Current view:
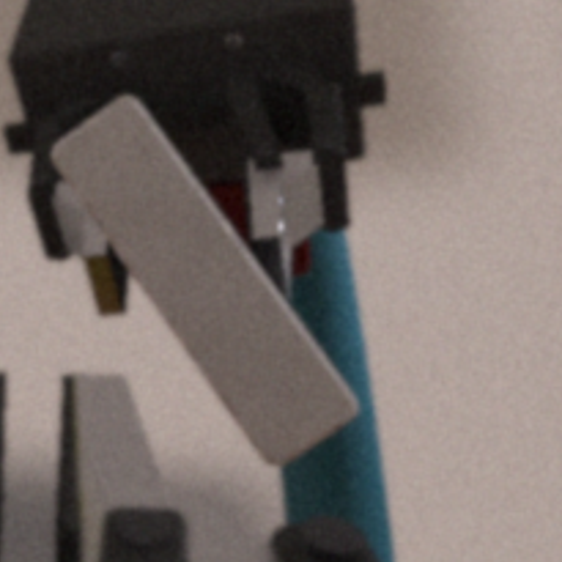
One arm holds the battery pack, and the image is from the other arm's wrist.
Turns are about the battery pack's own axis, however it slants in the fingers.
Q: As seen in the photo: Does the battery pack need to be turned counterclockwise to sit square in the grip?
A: No
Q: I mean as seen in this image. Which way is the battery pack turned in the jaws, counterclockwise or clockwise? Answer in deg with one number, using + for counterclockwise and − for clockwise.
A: 29
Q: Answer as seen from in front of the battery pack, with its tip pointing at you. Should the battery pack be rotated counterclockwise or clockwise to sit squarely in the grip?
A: Clockwise
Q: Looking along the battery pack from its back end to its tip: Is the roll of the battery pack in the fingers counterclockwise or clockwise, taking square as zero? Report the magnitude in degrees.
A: 29° clockwise
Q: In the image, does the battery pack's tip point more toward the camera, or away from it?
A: Toward
